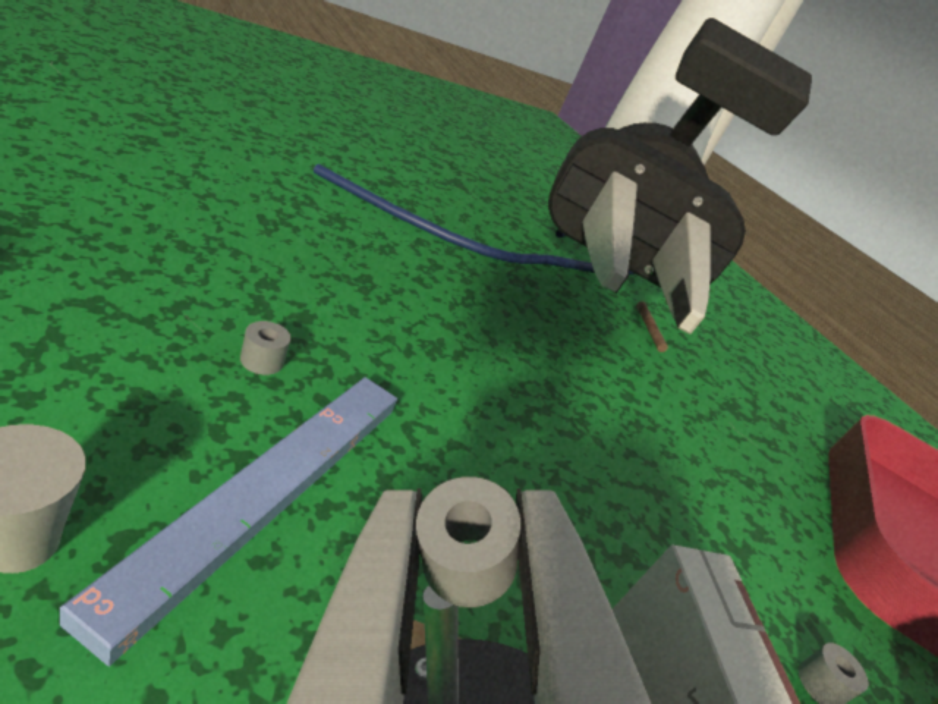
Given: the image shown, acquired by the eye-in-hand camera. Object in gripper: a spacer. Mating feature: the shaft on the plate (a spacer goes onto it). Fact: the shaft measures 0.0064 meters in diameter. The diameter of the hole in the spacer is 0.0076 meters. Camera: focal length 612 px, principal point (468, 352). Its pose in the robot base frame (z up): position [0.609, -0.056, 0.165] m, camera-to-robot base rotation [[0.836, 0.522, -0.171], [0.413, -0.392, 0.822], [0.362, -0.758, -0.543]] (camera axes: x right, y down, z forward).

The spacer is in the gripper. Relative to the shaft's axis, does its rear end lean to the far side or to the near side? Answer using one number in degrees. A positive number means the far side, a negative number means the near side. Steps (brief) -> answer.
If it were straight, the spacer would be seen about 46° from end-on
It's seen about 25° from end-on
Its rear end leans 46 - 25 = 21° to the near side, so its leading end points to the far side
=> -21

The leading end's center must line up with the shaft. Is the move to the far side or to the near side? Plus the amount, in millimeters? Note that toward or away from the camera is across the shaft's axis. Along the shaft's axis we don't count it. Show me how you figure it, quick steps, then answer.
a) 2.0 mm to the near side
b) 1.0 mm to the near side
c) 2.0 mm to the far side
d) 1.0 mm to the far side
Leading end at (469, 560), shaft at (440, 595)
Gap along the axis ≈ 10.4 mm
Pushed straight on, it lands at (469, 603)
Its miss has a component of 8.7 px to the near side
Scale that way ≈ 4.3 px/mm
Offset = 8.7 / 4.3 = 2.0 mm
=> c

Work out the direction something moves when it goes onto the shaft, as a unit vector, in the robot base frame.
[0.40, 0.00, -0.92]

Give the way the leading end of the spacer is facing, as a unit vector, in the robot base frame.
[0.26, 0.33, -0.91]

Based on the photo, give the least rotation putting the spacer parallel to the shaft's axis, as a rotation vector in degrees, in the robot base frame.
[-17, -7, -8]

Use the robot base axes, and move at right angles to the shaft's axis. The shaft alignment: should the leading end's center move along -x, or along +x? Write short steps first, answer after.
Move right ≈ -5.4 mm, along [0.82, 0.44, 0.36]
Move to the far side ≈ 2.0 mm, along [-0.40, 0.90, -0.18]
x: -5.4 × 0.82 + 2.0 × -0.4 = -5.2 mm
=> -x

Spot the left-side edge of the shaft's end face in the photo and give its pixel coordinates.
(423, 595)

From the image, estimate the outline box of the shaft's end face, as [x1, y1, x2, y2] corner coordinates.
[423, 581, 457, 609]

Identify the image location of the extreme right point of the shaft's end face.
(457, 594)

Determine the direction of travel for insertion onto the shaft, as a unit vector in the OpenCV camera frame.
[0.00, 0.90, 0.43]

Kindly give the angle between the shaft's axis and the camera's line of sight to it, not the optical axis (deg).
43

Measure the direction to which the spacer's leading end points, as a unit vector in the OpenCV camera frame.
[0.02, 0.70, 0.72]
